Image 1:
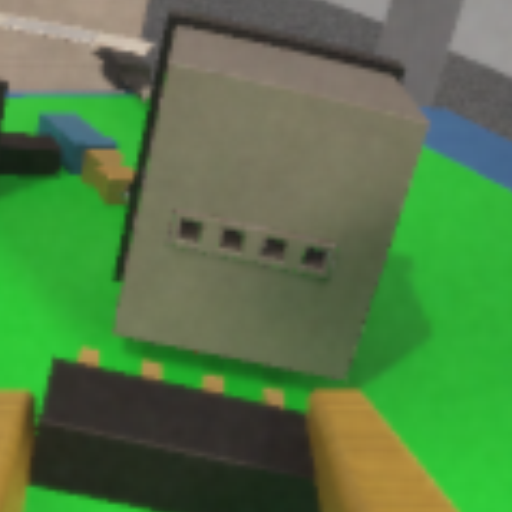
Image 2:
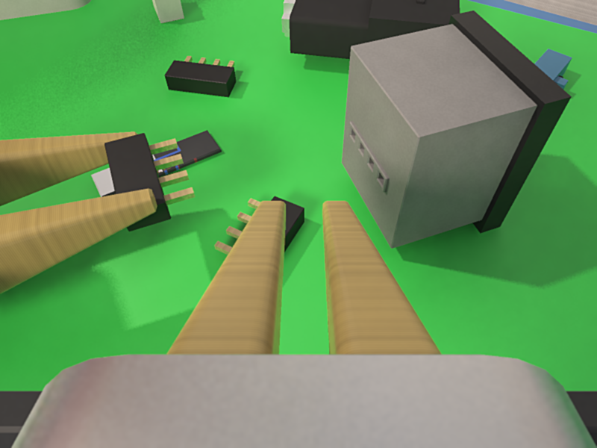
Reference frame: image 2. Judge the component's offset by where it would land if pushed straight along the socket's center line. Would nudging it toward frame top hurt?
Yes
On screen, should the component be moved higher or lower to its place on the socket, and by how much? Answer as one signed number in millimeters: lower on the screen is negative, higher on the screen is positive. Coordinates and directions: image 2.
-12.5 mm
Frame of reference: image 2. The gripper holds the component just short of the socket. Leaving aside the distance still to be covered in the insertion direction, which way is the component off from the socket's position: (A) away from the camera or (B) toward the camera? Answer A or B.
A
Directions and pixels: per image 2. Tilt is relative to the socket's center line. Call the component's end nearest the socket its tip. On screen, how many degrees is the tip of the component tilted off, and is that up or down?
2°, up
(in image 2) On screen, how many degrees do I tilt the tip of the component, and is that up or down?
2°, down
